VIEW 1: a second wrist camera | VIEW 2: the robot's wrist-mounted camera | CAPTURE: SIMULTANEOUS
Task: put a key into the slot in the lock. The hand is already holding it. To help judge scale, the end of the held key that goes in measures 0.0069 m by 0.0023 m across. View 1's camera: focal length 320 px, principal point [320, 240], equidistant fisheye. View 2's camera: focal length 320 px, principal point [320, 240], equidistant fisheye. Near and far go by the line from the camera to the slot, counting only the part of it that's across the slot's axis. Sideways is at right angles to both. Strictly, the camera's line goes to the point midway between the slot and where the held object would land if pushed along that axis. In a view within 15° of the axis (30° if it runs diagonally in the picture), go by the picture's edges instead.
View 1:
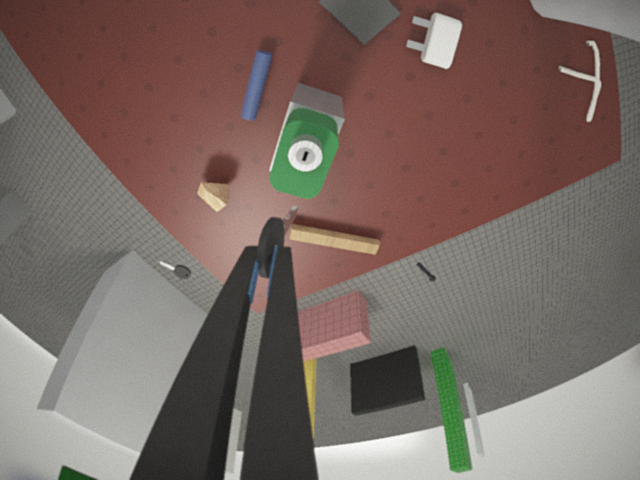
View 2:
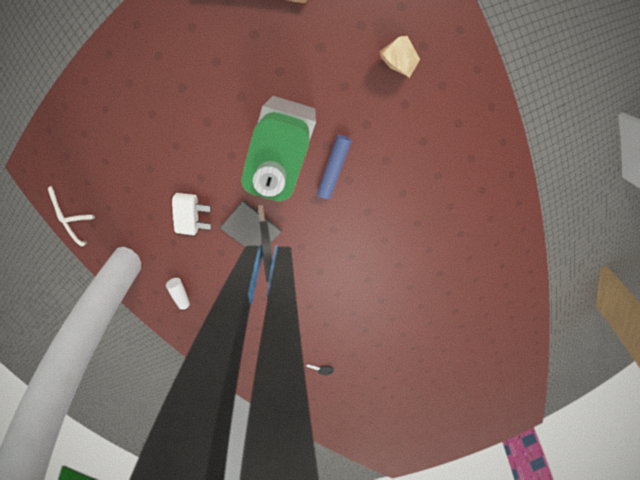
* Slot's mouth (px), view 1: [305, 156]
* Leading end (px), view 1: [295, 207]
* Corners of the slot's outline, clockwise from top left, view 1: [304, 150], [309, 152], [305, 161], [301, 160]
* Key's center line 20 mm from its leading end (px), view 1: [283, 228]
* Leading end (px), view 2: [260, 208]
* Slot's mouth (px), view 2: [268, 181]
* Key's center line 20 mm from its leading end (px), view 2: [263, 230]
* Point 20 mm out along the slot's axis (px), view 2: [264, 194]
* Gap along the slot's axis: 50.0 mm
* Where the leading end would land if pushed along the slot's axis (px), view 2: [271, 173]
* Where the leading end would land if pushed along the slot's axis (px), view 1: [302, 164]
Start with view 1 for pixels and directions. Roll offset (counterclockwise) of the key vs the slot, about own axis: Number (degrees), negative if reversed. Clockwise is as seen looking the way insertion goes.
+17
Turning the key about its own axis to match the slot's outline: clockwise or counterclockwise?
Clockwise
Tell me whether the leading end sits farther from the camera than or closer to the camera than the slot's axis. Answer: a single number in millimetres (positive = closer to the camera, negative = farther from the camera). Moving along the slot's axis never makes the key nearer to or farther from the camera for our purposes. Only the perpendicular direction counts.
-5.9
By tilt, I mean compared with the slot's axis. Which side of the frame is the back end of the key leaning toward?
Left
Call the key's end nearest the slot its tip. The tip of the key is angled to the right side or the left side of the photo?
It is angled to the right side.
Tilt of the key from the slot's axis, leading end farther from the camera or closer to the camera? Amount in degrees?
4° farther
